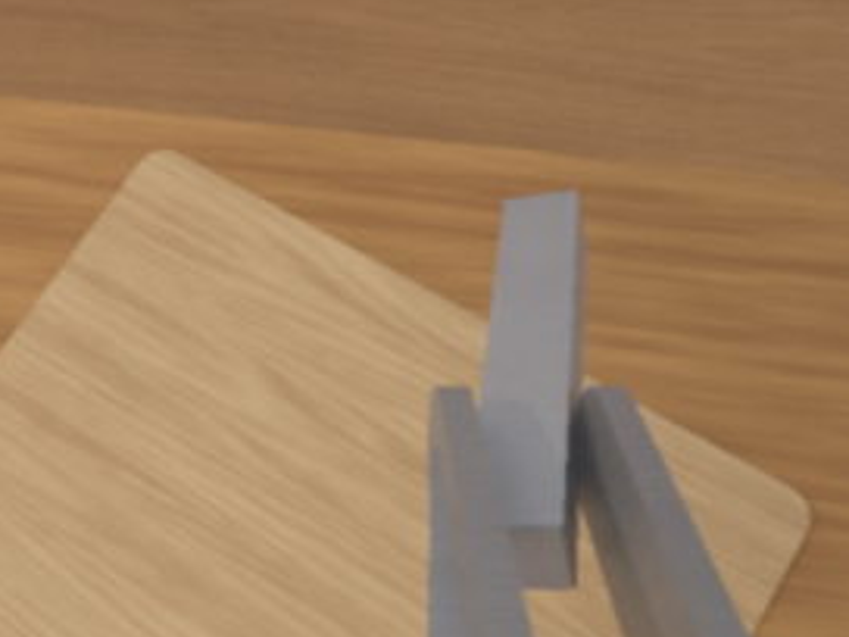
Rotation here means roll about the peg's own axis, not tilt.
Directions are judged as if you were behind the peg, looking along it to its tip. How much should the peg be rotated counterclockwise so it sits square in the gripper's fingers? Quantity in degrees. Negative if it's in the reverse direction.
-17

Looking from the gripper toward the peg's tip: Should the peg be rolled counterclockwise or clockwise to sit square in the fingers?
Clockwise

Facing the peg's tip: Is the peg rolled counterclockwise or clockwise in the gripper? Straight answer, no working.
Clockwise

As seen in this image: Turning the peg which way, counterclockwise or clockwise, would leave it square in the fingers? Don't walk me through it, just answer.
Clockwise
